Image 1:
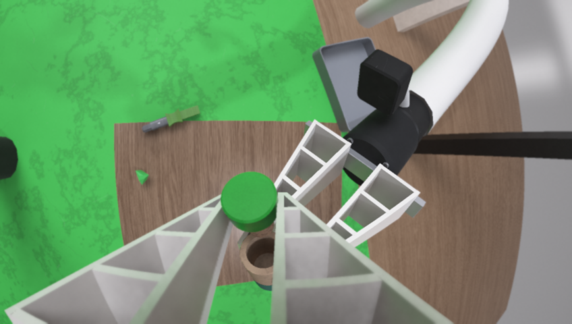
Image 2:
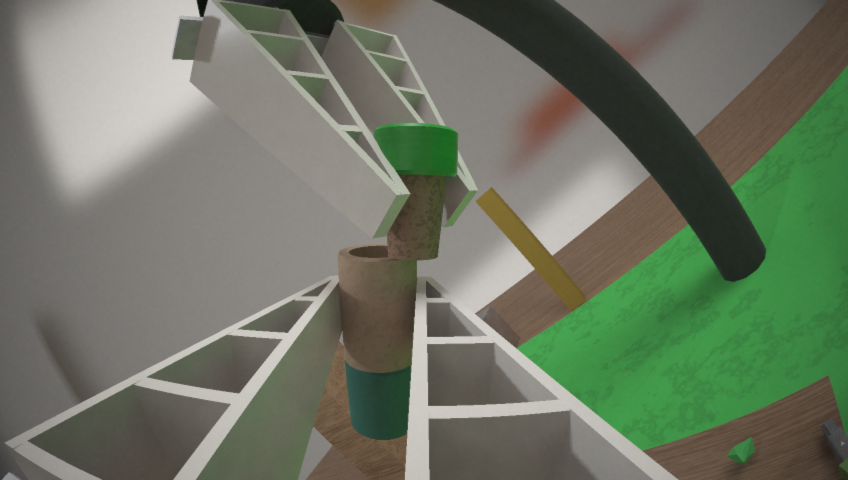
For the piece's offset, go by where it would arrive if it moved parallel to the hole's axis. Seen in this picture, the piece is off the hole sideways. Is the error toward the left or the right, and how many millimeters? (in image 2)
Toward the right, 11 mm

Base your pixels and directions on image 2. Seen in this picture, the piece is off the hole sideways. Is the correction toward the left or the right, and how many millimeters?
Toward the left, 11 mm

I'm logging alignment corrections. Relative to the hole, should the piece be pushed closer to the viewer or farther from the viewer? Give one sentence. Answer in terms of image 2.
It should be pushed farther from the viewer.

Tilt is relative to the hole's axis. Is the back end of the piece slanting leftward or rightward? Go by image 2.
It slants rightward.

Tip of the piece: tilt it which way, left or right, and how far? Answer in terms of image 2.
1.6° to the right

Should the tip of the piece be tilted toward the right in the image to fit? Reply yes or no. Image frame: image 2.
yes

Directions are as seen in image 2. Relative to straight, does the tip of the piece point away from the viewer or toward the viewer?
toward

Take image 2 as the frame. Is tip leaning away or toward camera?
toward
